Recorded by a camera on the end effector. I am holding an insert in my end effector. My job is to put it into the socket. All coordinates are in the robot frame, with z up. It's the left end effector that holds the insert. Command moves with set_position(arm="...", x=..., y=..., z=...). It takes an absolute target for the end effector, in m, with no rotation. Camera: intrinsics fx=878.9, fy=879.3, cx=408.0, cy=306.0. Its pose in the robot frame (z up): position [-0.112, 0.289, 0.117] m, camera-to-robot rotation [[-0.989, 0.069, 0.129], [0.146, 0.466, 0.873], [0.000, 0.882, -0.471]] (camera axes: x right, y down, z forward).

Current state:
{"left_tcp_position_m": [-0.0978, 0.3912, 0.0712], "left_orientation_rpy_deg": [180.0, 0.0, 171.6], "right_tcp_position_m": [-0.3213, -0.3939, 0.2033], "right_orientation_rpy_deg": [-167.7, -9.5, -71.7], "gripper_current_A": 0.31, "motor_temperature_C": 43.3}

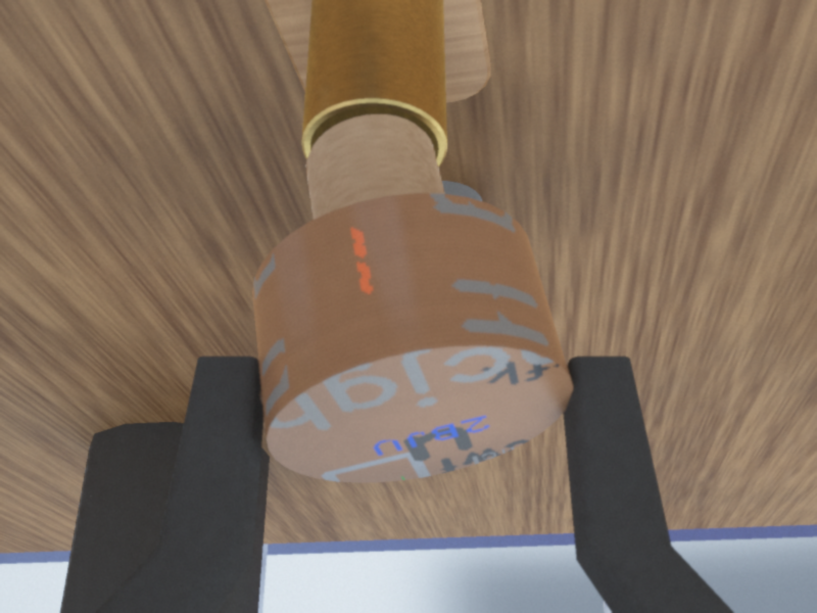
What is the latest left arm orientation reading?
[180.0, 0.0, 171.6]

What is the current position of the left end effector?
[-0.0978, 0.3912, 0.0712]

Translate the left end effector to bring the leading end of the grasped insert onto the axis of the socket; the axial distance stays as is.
set_position(arm="left", x=-0.0983, y=0.3925, z=0.0712)
